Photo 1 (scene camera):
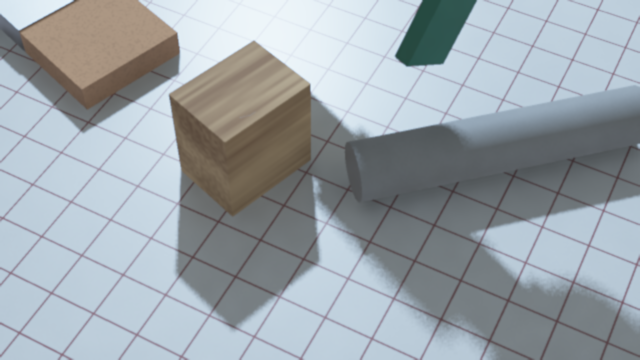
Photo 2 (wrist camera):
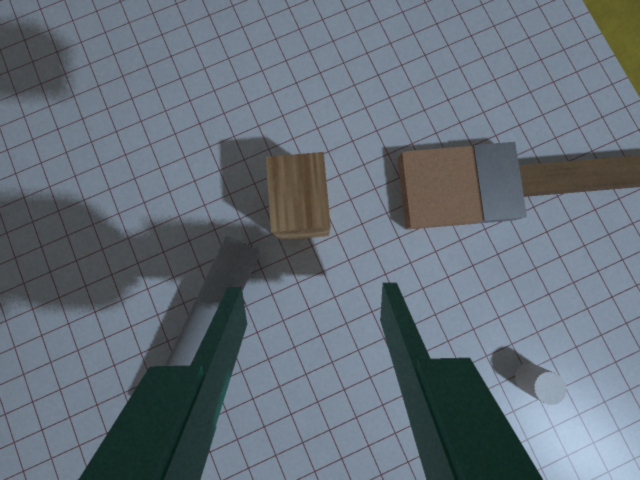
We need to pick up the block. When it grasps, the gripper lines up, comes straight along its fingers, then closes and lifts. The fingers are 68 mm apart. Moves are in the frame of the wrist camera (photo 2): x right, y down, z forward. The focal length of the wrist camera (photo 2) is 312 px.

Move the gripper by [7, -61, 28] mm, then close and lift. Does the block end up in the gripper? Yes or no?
Yes

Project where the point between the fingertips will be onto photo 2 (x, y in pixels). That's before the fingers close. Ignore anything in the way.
[326, 189]

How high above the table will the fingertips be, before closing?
21 mm
